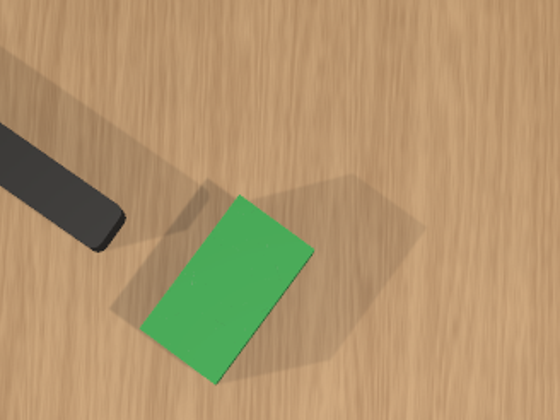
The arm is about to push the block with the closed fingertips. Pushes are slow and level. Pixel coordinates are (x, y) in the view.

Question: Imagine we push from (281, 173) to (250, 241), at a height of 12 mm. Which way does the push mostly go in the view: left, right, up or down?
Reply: down

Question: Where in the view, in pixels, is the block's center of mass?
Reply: (228, 290)

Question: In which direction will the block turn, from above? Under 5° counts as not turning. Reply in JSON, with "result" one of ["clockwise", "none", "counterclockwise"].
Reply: {"result": "none"}
